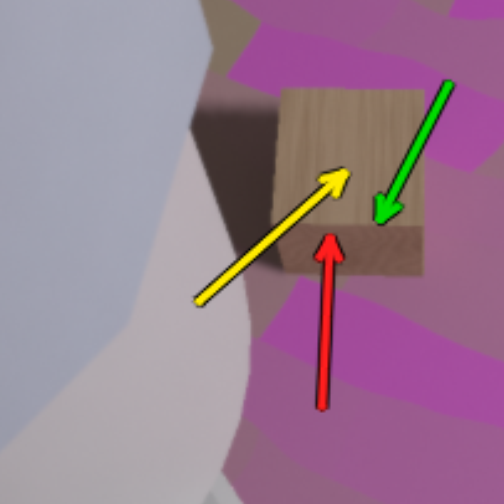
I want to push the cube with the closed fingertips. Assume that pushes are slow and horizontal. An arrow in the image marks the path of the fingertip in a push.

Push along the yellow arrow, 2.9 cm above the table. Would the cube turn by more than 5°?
No
